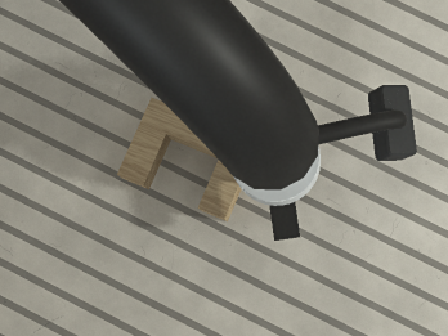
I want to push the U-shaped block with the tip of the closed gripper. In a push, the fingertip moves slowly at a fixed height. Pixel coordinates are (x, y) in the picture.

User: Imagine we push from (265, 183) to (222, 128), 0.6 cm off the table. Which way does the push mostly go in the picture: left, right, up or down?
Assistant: up

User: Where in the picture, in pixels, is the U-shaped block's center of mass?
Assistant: (192, 153)

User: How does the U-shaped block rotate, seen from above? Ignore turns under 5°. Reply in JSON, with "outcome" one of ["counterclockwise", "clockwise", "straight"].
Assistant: {"outcome": "counterclockwise"}
